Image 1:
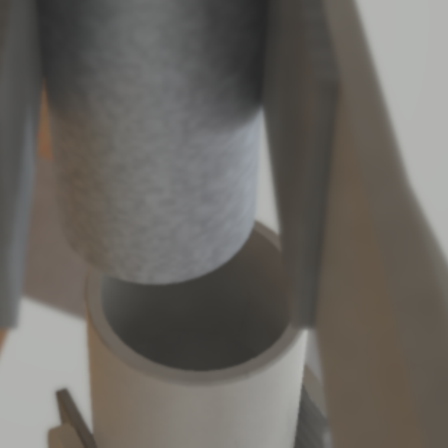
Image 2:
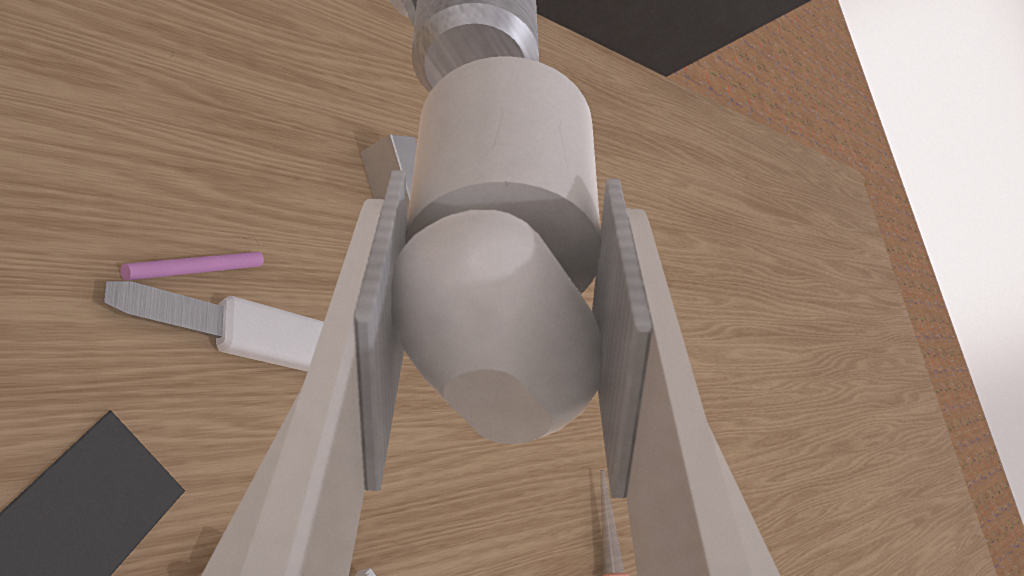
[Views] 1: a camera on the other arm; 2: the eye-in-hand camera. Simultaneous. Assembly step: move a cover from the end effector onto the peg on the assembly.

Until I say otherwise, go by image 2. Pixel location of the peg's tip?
(475, 67)
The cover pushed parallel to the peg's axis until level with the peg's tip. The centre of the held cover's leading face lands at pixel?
(505, 68)
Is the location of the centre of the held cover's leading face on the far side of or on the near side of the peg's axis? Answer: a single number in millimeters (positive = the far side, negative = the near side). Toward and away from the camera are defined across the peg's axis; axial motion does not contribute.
0.1
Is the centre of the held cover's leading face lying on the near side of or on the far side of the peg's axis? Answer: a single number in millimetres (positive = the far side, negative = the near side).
0.1
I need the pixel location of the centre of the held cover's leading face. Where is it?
(506, 128)
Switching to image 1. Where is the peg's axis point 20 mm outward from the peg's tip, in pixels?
(158, 338)
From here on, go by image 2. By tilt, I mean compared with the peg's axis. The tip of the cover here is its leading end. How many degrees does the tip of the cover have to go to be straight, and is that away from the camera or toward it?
2°, toward the camera
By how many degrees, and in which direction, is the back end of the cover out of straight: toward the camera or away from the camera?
2°, toward the camera
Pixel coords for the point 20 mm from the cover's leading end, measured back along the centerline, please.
(503, 231)
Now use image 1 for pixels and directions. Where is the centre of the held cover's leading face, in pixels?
(197, 288)
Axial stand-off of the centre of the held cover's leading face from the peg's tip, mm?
13.7 mm
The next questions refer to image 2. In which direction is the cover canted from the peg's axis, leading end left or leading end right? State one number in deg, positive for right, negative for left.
1
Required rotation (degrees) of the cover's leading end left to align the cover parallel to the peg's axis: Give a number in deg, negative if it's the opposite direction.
1
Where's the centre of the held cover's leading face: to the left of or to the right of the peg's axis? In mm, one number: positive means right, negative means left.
4.4
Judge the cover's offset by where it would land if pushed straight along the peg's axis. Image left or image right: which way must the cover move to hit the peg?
Image left
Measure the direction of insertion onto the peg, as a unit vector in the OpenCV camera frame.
[-0.01, -0.76, 0.65]
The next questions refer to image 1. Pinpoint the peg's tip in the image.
(156, 216)
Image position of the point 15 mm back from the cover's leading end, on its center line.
(194, 374)
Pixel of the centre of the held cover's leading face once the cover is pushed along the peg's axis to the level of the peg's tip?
(198, 201)
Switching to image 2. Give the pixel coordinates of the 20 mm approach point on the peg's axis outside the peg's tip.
(473, 158)
